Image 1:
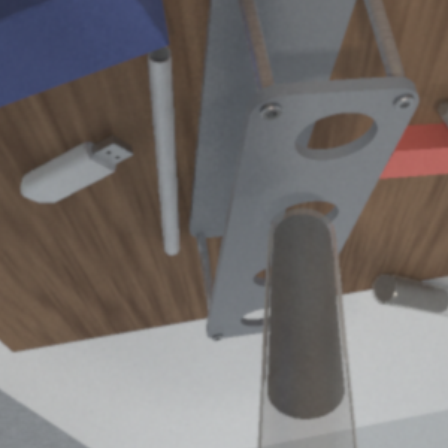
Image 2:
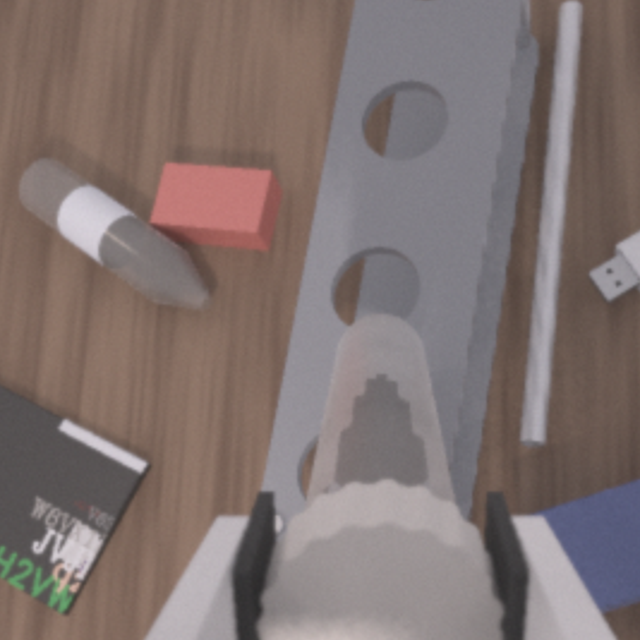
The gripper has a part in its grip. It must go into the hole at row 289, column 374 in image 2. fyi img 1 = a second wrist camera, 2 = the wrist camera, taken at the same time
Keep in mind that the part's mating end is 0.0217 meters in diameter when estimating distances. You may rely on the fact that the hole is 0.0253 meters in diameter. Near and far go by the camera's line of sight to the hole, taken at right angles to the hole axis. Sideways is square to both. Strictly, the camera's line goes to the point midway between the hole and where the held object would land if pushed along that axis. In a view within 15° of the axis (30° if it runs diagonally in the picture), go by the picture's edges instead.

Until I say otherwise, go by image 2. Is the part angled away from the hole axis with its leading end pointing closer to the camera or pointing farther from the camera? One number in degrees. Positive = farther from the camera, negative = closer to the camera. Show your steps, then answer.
Leading end at (380, 357)
50 mm back along its center line: (380, 417)
If it were straight, that would be at (330, 263)
The difference has a component of 138.8 px closer to the camera
At about 4.77 px/mm, that's 138.8 / 4.77 = 29.1 mm
Its back end leans asin(29.1 / 50) = 36° that way, so its leading end points farther from the camera
Answer: 36
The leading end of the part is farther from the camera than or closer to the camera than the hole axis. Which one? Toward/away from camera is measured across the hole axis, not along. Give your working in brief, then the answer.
Image 2: leading end at (380, 357), hole at (374, 289)
Image 1: leading end at (301, 236), hole at (304, 218)
Let g be the gap along the axis, d the offset away from image 2's camera, and s the offset to the right in image 2
s ≈ -6.5 mm
In image 2 it looks -15.3 mm out along the axis: 0.47 g + 0.88 d + 0.03 s = -15.3
In image 1 it looks 5.5 mm out along the axis: 0.9 g + 0.41 d + 0.13 s = 5.5
Solving: g = 19.7 mm, d = -27.7 mm
Answer: Closer
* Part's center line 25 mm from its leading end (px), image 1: (303, 281)
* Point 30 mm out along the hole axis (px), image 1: (321, 294)
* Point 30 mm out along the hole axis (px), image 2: (350, 235)
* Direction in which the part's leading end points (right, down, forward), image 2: [0.00, -0.39, 0.92]
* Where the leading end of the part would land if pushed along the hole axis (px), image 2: (394, 383)
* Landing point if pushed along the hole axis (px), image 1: (290, 184)
